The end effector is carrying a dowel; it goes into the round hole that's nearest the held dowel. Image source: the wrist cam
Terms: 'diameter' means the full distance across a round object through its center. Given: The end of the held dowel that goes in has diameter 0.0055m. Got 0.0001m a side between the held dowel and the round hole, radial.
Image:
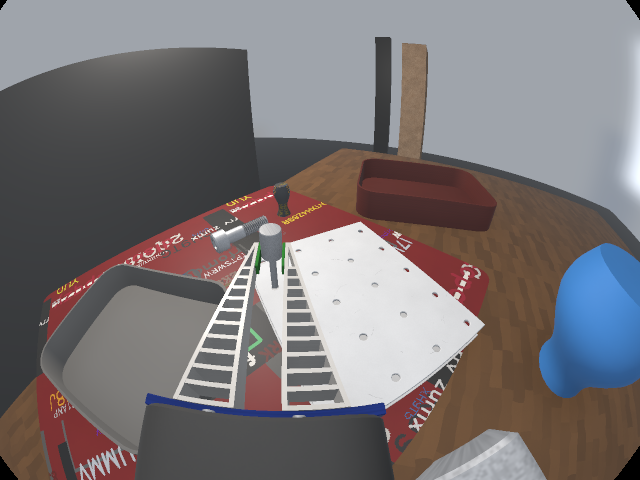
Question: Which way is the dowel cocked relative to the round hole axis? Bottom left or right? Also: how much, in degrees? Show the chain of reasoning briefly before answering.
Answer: Bottom at [275, 286]
50 mm back along its center line: [270, 239]
If it were straight, that would be at [265, 237]
The difference has a component of 4.4 px right
At about 1.39 px/mm, that's 4.4 / 1.39 = 3.2 mm
Its upper end leans asin(3.2 / 50) = 4° that way, so its bottom points left
So: 4° left
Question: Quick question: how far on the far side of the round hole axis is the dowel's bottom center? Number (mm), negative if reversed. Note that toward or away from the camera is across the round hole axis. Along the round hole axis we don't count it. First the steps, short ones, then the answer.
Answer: Bottom at [275, 286], round hole at [275, 287]
Gap along the axis ≈ 2.0 mm
Pushed straight in, it lands at [275, 288]
Its miss has a component of 0.7 px towards the camera
Scale that way ≈ 0.83 px/mm
Offset = 0.7 / 0.83 = 0.8 mm
So: -0.8
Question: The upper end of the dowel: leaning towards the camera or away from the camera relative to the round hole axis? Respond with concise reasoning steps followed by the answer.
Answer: Bottom at [275, 286]
50 mm back along its center line: [270, 239]
If it were straight, that would be at [265, 237]
The difference has a component of 2.6 px towards the camera
At about 0.77 px/mm, that's 2.6 / 0.77 = 3.4 mm
Its upper end leans asin(3.4 / 50) = 4° that way, so its bottom points away from the camera
So: Towards
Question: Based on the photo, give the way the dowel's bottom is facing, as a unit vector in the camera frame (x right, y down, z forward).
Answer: [-0.05, 0.81, 0.58]
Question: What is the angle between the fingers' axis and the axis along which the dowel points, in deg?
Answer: 90
